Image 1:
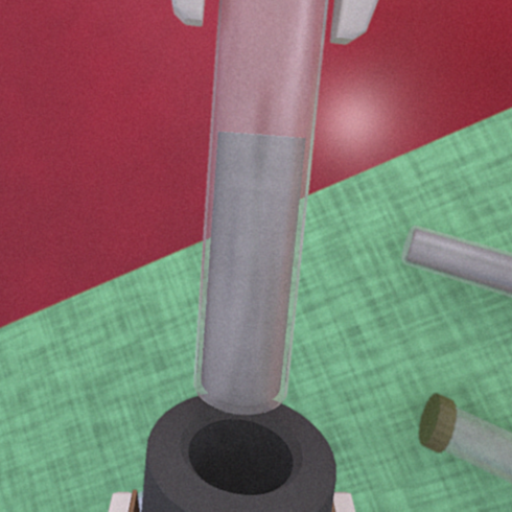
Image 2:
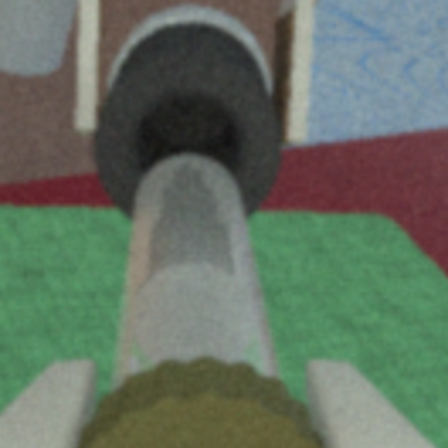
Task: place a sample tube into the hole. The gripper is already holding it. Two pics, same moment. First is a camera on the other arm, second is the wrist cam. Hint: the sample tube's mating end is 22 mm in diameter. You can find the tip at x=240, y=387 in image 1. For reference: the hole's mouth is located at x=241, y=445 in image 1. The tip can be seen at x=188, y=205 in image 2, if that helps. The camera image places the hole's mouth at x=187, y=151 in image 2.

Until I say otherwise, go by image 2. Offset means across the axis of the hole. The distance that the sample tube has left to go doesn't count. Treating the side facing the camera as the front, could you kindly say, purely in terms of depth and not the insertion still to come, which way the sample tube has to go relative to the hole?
Toward the front
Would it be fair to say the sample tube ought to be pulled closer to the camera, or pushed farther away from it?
pulled
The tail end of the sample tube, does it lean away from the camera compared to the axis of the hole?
no
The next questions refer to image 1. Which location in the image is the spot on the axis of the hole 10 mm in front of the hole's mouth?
x=246, y=402
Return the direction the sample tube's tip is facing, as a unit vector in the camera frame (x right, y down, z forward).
[-0.08, 0.99, 0.15]
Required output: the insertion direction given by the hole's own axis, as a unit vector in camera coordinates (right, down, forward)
[-0.10, 0.99, 0.12]
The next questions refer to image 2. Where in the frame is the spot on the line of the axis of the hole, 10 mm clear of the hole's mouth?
x=187, y=164
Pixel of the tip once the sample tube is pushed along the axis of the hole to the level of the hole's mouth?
x=188, y=194
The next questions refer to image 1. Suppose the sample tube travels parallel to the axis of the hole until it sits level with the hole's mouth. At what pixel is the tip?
x=236, y=416
